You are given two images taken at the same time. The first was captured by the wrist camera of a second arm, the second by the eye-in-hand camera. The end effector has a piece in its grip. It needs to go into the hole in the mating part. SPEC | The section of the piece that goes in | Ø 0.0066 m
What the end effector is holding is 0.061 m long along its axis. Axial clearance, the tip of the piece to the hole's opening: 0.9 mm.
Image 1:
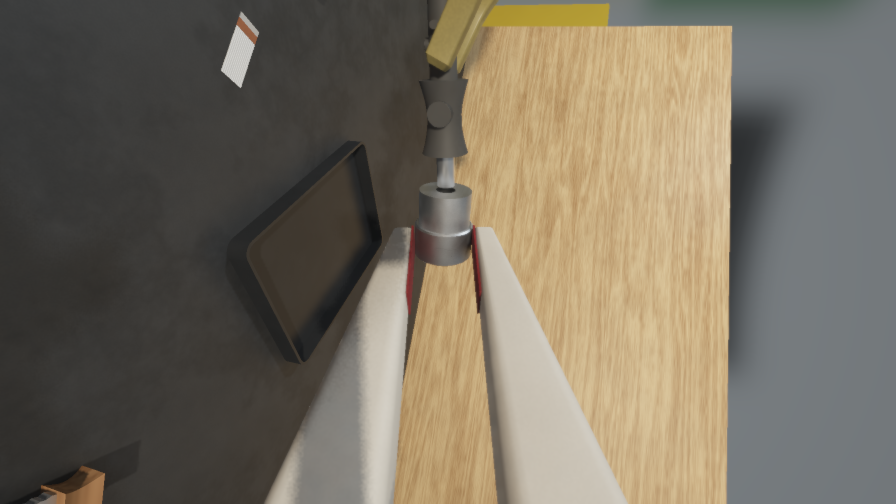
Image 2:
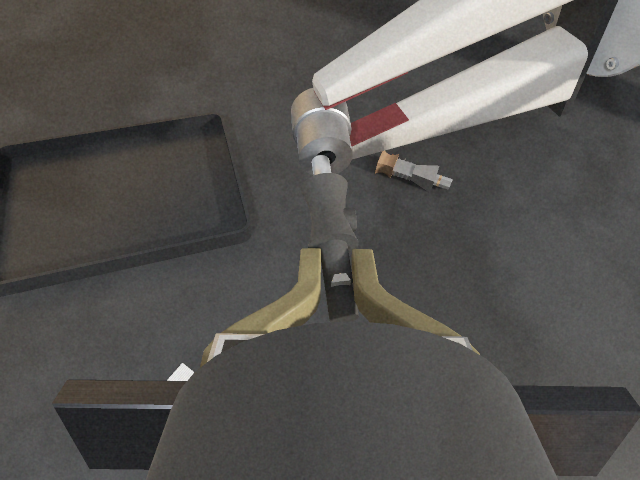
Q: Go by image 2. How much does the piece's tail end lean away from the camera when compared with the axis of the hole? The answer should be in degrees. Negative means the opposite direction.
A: 4
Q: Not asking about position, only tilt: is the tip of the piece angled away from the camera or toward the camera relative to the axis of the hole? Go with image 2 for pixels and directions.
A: Toward
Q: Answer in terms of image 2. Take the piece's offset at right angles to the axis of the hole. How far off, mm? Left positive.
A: 2.1 mm
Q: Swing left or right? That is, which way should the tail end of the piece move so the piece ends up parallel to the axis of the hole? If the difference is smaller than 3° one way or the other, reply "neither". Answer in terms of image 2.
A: neither
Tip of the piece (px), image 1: [446, 185]
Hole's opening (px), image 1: [445, 189]
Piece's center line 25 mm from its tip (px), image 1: [444, 116]
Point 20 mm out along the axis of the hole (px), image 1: [448, 135]
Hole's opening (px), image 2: [325, 157]
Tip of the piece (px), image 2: [320, 160]
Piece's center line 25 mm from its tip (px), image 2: [328, 216]
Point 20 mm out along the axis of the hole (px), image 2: [331, 199]
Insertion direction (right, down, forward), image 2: [-0.09, -0.83, 0.55]
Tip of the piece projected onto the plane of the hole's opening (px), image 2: [320, 159]
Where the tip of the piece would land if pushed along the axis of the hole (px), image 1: [445, 188]
